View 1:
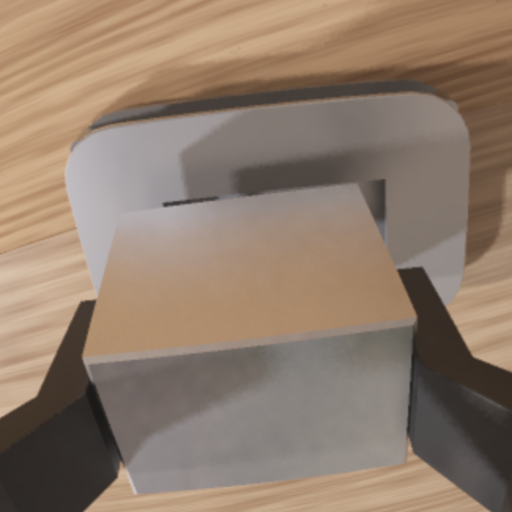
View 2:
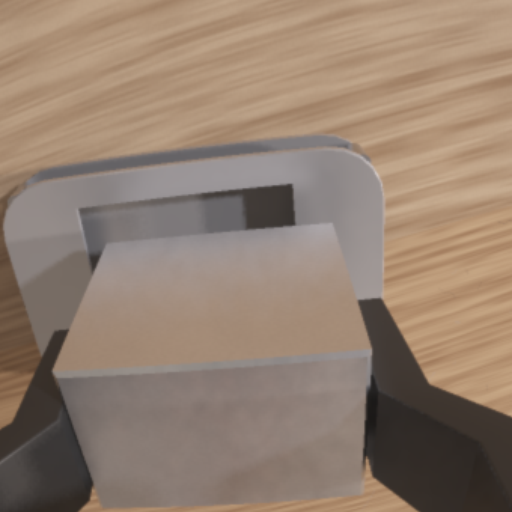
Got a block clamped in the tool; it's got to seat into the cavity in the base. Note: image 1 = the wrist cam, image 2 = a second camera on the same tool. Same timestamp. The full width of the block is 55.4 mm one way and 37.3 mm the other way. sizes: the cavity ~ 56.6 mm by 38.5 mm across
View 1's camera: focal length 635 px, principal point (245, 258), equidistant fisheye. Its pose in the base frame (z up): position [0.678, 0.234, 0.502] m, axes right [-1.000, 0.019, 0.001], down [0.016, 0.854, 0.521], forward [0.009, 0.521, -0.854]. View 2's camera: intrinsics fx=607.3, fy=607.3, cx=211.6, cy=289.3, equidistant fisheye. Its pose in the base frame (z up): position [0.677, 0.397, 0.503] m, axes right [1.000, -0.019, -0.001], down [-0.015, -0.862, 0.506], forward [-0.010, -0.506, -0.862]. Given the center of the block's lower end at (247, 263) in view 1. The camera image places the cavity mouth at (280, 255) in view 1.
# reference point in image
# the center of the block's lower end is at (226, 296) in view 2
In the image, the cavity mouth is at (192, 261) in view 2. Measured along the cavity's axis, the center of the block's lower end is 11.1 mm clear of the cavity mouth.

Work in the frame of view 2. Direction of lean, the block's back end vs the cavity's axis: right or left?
Left

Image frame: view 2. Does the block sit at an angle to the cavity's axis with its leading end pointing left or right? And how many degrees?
Right, 2 degrees

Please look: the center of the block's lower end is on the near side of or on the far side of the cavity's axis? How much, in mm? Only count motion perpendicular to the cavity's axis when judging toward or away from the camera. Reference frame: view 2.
Far side, 4.3 mm

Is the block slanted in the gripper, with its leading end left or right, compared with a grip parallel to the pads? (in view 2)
Right

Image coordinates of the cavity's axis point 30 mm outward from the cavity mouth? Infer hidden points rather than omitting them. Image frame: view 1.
(287, 324)

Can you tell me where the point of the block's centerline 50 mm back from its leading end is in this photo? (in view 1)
(259, 409)

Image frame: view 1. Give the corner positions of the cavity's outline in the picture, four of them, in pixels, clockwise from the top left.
(162, 202), (385, 178), (386, 303), (187, 323)

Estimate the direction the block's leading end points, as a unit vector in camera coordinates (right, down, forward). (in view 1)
[-0.04, -0.52, 0.85]

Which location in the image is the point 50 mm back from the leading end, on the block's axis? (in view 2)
(220, 432)

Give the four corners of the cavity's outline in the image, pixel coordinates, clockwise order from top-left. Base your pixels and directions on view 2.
(75, 208), (292, 183), (300, 310), (105, 330)

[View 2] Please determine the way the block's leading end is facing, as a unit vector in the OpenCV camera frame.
[0.04, -0.50, 0.86]

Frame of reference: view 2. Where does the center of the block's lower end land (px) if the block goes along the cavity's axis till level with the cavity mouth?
(225, 275)

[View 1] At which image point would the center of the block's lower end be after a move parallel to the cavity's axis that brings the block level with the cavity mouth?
(247, 241)
